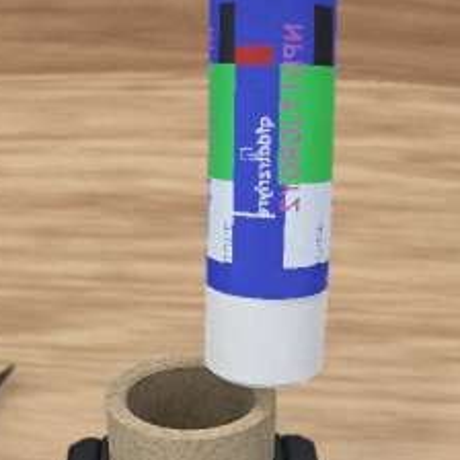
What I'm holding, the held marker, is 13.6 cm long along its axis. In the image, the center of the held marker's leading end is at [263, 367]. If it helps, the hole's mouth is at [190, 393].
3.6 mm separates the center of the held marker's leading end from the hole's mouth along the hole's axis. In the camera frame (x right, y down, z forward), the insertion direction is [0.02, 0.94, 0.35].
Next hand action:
Tilt the held marker's tail end 6° nearer to the camera, pivoting on its leading end. Move the held marker 11 mm to the left and 2 mm nearer to the camera. Then push it straight in.

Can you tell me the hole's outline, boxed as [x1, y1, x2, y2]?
[125, 363, 255, 427]

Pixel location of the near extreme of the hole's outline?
[187, 427]

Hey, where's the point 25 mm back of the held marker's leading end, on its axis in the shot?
[269, 206]

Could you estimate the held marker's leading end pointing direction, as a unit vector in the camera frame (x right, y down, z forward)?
[-0.01, 0.97, 0.25]

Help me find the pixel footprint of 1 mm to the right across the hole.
6.5

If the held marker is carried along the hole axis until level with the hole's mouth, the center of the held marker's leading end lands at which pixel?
[262, 387]
